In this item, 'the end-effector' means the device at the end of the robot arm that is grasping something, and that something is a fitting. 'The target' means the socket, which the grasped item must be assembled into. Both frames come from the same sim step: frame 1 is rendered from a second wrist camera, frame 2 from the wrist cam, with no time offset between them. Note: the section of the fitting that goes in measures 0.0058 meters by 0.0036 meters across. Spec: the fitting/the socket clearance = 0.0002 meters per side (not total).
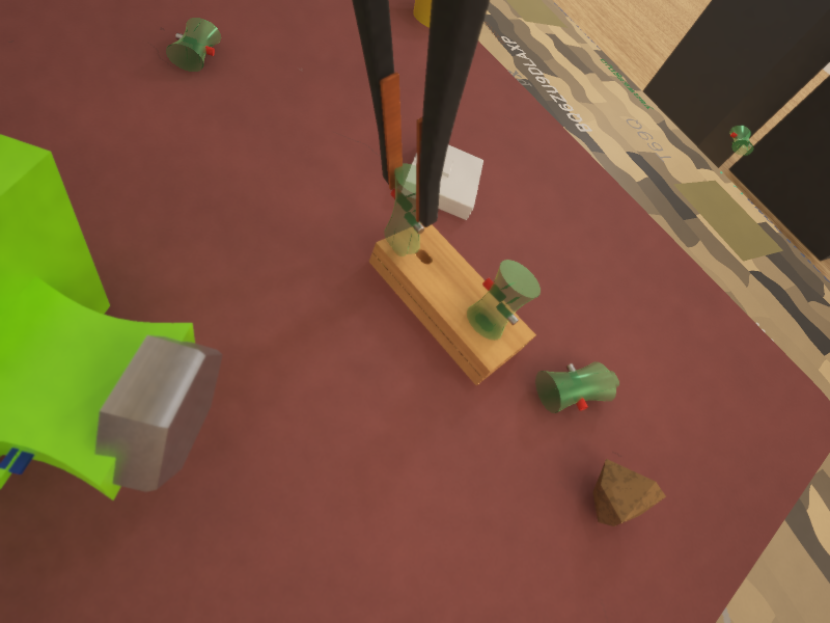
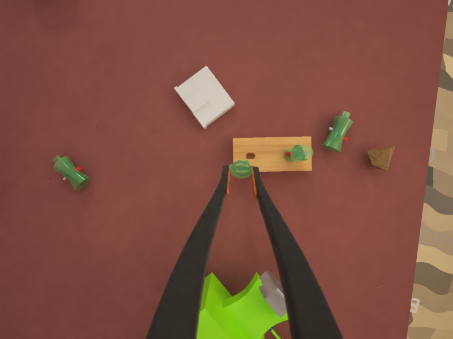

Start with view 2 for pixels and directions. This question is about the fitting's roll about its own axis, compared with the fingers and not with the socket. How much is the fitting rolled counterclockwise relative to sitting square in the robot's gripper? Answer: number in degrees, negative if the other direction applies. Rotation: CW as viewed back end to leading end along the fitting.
-3

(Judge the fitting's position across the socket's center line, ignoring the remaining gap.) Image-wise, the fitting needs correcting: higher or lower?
Higher

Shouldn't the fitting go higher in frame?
Yes

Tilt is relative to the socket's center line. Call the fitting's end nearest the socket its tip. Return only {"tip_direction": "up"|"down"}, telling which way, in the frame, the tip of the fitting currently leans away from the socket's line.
{"tip_direction": "up"}

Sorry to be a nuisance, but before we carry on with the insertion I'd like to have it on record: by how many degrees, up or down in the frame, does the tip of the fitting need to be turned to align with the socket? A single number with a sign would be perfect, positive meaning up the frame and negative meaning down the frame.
-5°

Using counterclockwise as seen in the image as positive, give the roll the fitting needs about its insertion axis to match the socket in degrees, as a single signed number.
7

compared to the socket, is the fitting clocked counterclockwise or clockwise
clockwise

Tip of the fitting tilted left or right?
Right

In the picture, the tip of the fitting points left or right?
right
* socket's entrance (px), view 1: (423, 256)
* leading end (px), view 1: (399, 250)
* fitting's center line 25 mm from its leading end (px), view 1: (413, 184)
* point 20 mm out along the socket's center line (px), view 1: (447, 210)
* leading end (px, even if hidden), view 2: (243, 166)
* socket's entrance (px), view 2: (250, 156)
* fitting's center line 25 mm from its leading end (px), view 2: (240, 169)
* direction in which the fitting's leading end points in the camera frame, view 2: [0.13, -0.08, 0.99]
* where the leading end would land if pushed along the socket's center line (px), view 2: (243, 166)
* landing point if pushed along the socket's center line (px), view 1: (398, 253)

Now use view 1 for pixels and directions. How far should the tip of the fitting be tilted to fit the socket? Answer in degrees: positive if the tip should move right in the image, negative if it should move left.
-8°

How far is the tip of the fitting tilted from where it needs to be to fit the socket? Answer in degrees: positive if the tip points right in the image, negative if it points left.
+8°
